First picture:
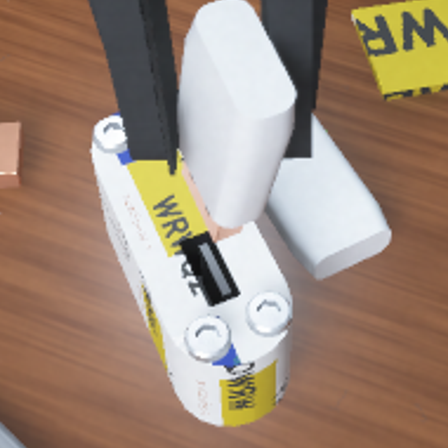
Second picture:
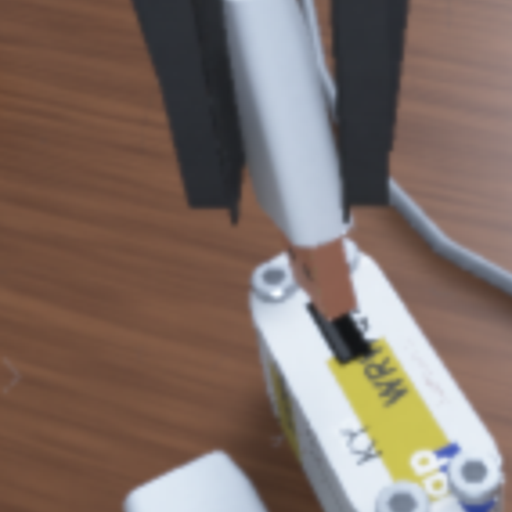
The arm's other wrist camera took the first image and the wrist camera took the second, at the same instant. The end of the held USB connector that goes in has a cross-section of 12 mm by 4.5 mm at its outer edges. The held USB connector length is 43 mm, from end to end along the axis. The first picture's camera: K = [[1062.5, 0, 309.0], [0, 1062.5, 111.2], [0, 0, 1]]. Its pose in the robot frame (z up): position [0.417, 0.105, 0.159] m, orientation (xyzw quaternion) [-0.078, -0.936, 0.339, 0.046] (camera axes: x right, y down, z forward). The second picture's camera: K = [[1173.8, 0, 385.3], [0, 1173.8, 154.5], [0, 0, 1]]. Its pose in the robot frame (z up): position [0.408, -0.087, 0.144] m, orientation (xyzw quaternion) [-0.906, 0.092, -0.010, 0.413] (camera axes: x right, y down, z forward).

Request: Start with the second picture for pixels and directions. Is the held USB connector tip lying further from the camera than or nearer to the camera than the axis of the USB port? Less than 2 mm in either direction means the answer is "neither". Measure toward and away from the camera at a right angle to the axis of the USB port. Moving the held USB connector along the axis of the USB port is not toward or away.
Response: Nearer
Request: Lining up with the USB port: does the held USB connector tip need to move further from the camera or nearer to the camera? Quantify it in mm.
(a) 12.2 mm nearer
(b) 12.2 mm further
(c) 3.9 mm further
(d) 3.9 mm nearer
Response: c
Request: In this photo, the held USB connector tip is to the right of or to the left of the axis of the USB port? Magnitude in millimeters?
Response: 1.1 mm left
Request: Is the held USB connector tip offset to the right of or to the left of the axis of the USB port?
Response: Left
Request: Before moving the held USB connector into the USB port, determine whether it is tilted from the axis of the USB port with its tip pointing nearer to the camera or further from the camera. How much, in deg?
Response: 14.1° nearer
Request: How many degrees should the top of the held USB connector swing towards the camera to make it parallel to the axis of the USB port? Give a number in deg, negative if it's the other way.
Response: +14.1
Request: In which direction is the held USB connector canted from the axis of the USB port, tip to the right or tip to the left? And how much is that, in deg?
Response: 5.9° right
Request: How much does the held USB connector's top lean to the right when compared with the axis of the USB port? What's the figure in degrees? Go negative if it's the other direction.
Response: -5.9
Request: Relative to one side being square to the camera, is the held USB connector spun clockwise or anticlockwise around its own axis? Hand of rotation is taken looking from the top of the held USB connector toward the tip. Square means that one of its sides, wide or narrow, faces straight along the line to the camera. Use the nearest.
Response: Anticlockwise
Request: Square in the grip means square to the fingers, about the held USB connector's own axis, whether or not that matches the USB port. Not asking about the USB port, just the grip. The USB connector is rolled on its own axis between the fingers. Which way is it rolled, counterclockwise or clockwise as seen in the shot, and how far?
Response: Counterclockwise, 25.9°
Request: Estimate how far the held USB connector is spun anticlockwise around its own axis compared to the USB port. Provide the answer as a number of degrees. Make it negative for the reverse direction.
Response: +2.0
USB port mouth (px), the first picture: [209, 268]
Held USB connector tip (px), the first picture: [211, 202]
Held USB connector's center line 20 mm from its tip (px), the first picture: [224, 144]
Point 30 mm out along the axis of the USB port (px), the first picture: [200, 145]
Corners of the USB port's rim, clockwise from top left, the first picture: [178, 241], [209, 230], [241, 295], [209, 308]
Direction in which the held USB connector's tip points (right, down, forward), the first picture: [-0.17, 0.44, 0.88]
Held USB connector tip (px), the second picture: [325, 293]
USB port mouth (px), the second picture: [338, 327]
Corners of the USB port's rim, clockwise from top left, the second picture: [303, 303], [336, 290], [375, 352], [339, 367]
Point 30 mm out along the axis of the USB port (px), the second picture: [317, 164]
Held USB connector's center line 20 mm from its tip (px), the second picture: [289, 157]
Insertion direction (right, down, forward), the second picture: [0.06, 0.75, 0.66]
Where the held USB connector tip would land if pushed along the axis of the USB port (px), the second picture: [333, 351]
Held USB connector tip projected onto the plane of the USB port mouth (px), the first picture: [214, 245]
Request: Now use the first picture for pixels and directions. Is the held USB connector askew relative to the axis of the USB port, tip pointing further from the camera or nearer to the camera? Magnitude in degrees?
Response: 14.0° further
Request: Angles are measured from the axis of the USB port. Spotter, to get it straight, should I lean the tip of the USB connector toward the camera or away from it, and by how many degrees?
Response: Toward the camera, 14.0°
